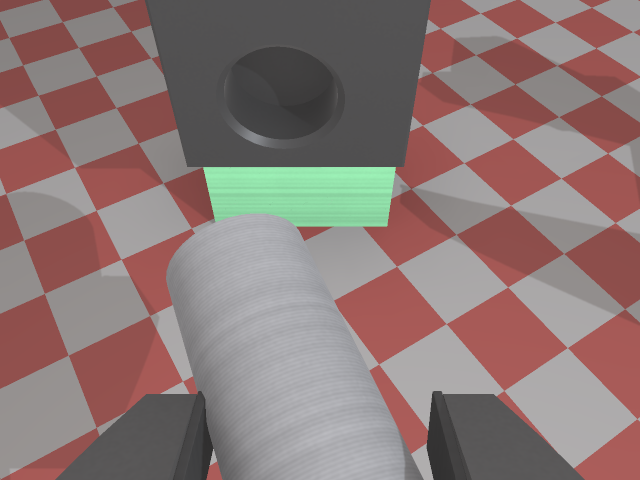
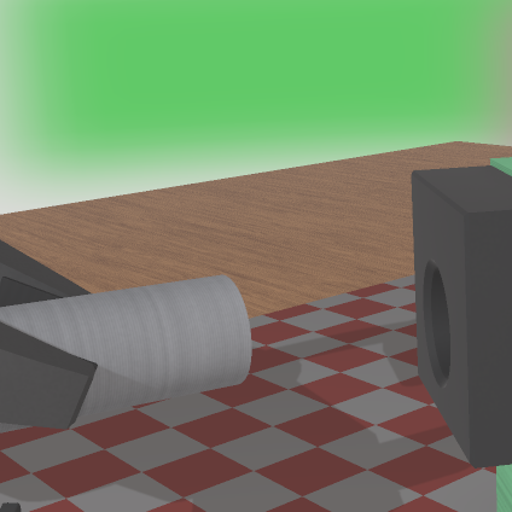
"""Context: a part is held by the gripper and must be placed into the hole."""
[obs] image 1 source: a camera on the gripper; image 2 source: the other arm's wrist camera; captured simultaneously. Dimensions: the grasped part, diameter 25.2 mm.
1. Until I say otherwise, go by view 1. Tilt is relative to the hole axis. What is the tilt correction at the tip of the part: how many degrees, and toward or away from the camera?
4.9° toward the camera
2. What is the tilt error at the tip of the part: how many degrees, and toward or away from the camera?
4.9° away from the camera
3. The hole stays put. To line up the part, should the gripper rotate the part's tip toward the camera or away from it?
Rotate the tip 4.9° toward the camera.
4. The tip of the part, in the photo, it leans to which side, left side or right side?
left
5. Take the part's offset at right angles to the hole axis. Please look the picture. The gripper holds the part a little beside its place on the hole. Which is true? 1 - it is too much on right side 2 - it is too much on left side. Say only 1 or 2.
2
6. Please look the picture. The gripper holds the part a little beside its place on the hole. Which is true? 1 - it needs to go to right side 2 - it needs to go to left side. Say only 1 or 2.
1
